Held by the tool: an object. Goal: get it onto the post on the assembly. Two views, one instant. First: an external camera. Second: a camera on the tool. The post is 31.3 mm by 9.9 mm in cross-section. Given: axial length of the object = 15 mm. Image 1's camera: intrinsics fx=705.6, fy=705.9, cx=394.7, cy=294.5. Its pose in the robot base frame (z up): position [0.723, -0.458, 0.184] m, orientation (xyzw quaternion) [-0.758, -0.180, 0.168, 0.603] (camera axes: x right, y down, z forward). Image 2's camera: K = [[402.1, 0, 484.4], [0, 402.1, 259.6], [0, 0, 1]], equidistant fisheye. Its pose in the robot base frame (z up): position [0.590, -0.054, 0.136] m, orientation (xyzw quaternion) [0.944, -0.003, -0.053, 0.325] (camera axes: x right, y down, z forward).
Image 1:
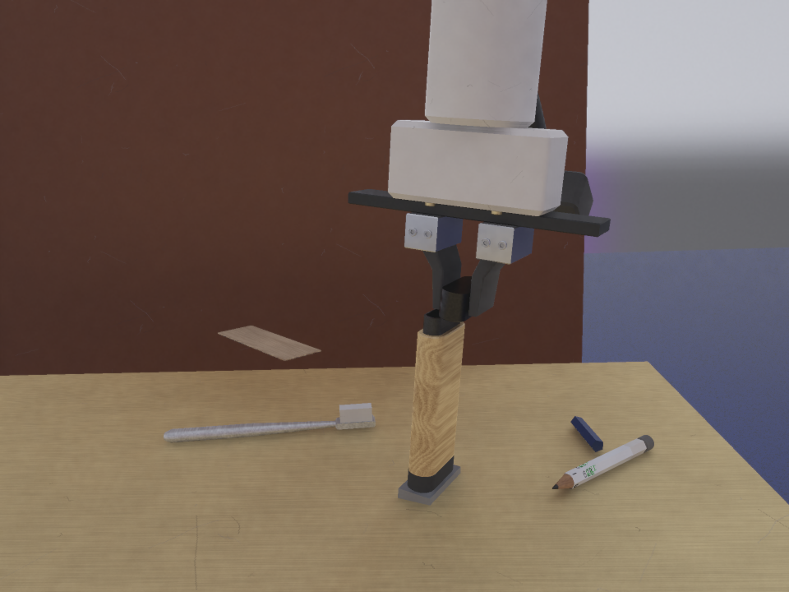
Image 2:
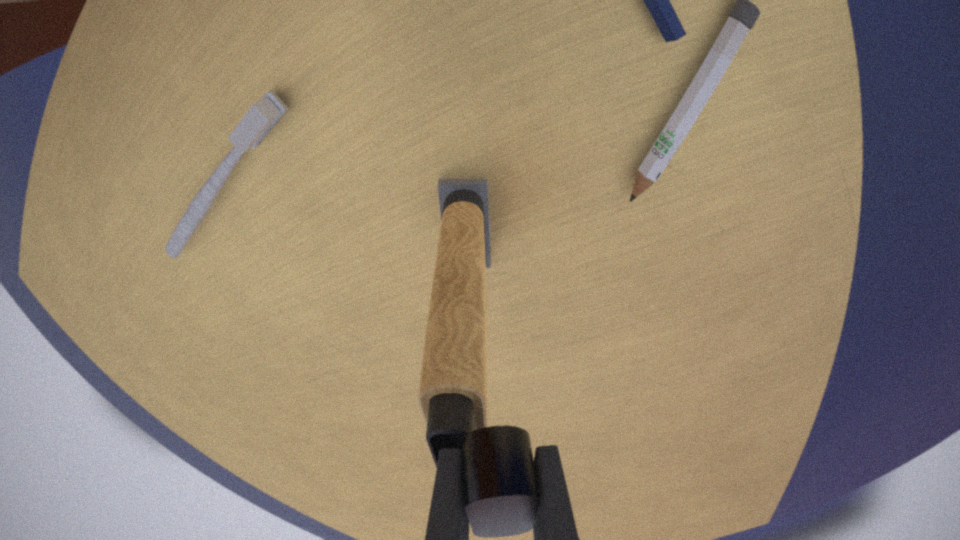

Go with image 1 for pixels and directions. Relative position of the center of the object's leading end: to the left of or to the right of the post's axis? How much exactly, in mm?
9.3 mm right
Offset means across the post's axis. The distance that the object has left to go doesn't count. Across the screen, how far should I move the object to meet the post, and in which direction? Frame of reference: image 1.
9.3 mm to the left
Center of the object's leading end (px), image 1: (461, 312)
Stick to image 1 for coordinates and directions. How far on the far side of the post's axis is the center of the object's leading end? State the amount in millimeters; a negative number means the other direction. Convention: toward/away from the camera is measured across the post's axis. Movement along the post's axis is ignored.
-2.5
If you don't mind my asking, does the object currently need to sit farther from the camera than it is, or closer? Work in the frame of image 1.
farther
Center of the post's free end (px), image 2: (454, 460)
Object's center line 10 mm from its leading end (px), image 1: (464, 293)
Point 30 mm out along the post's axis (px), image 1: (447, 252)
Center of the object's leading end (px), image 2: (496, 460)
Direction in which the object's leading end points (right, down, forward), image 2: [-0.08, -0.62, 0.78]
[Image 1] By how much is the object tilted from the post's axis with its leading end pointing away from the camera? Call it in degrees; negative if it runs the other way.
+2.3
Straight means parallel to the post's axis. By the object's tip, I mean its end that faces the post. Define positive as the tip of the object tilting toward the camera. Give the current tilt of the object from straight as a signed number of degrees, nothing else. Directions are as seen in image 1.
-2.3
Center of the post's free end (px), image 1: (443, 310)
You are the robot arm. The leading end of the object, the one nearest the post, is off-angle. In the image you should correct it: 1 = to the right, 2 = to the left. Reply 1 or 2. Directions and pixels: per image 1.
1
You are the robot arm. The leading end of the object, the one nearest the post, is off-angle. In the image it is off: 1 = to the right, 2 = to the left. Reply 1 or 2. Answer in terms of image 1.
2
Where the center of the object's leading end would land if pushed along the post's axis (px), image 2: (496, 457)
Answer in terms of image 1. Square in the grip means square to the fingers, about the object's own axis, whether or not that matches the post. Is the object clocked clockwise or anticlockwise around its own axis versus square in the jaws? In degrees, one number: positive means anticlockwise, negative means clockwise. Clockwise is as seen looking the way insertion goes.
0.0
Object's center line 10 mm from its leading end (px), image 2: (500, 501)
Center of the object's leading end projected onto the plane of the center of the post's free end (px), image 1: (461, 313)
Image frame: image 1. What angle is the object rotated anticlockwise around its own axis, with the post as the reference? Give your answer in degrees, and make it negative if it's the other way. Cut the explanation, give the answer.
0.0
